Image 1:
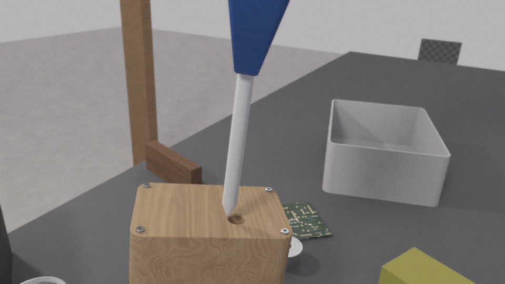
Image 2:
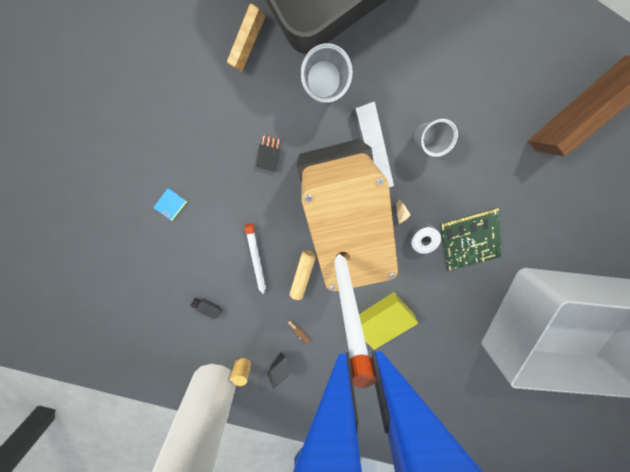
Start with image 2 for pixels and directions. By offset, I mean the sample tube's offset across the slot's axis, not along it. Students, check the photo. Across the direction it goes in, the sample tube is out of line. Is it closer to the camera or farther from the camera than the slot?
Closer

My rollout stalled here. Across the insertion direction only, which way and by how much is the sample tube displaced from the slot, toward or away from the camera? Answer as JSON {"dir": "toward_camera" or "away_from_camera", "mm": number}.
{"dir": "toward_camera", "mm": 6}

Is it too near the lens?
Yes

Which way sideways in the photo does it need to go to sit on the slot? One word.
right
